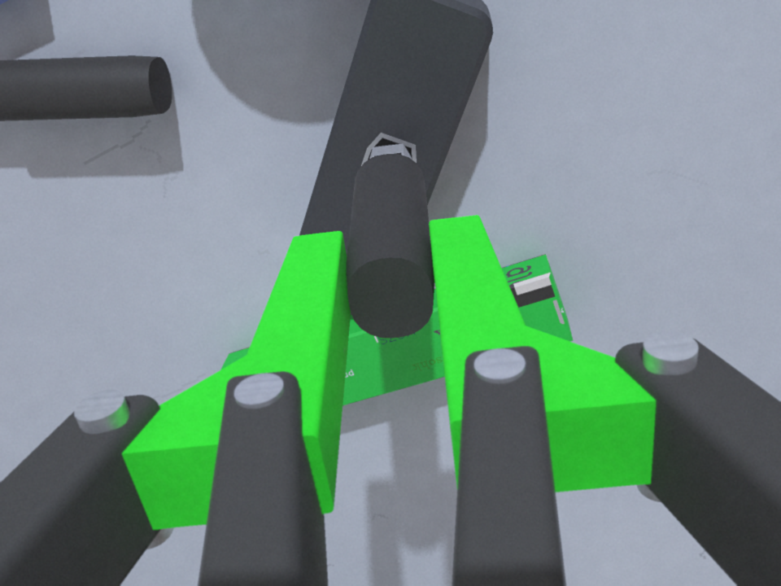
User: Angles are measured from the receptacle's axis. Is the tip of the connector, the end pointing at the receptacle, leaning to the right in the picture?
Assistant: No
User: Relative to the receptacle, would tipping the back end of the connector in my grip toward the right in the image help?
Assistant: No
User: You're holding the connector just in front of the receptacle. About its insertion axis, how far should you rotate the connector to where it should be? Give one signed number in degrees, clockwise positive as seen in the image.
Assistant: +26°
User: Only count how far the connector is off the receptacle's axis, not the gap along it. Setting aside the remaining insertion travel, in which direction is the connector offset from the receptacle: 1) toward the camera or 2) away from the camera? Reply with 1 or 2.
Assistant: 1
